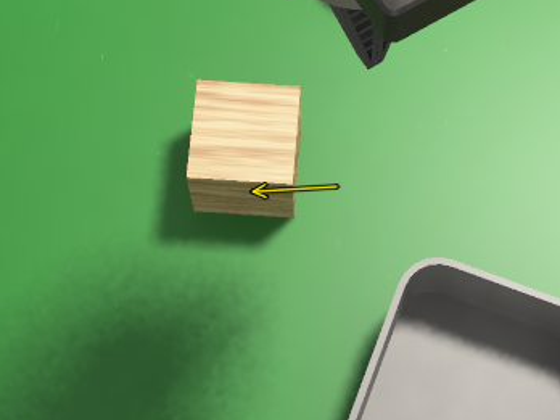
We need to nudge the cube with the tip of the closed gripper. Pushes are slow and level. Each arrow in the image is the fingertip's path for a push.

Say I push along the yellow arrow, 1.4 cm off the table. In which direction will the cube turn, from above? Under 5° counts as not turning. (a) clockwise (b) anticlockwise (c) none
a

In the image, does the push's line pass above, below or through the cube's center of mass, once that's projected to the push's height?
Below it

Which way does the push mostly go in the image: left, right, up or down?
left

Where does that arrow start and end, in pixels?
From (336, 186) to (253, 191)
